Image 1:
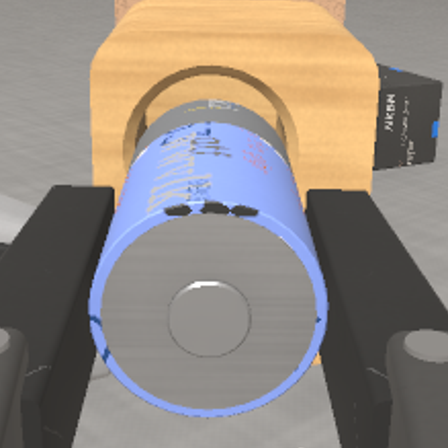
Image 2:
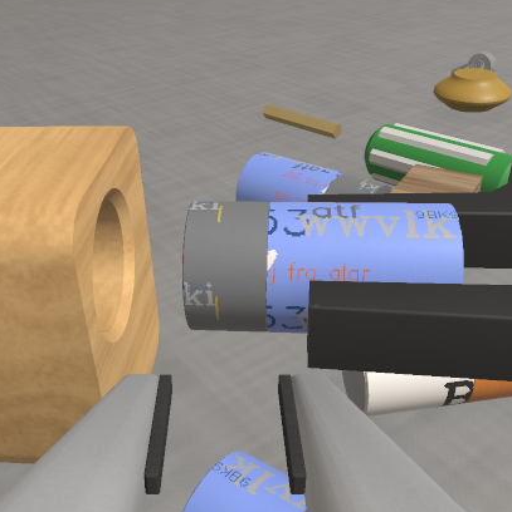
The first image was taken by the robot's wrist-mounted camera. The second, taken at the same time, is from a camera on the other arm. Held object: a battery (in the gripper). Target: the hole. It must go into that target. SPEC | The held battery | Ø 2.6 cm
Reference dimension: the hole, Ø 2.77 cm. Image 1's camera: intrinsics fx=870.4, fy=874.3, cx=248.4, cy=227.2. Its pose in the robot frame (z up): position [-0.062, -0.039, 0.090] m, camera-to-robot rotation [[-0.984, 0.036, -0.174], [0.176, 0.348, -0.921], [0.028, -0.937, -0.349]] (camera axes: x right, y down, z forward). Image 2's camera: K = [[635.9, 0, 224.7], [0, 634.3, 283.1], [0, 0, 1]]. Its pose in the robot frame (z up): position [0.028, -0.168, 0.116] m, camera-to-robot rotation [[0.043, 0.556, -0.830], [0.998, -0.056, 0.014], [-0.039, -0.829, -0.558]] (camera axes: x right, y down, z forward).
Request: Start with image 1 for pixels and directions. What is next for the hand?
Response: It's lined up and straight, so slide it straight in.
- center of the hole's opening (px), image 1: (211, 154)
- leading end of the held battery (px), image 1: (210, 178)
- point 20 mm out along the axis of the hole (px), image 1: (211, 188)
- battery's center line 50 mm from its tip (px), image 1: (209, 315)
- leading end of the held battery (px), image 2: (192, 265)
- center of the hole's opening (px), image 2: (116, 265)
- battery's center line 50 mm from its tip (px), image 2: (446, 270)
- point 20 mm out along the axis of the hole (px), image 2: (212, 267)
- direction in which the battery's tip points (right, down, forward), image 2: [-0.99, -0.02, 0.10]
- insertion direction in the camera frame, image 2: [-0.99, -0.02, 0.10]
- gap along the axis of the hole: 15.8 mm
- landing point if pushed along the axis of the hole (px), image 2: (115, 264)
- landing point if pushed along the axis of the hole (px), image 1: (211, 151)
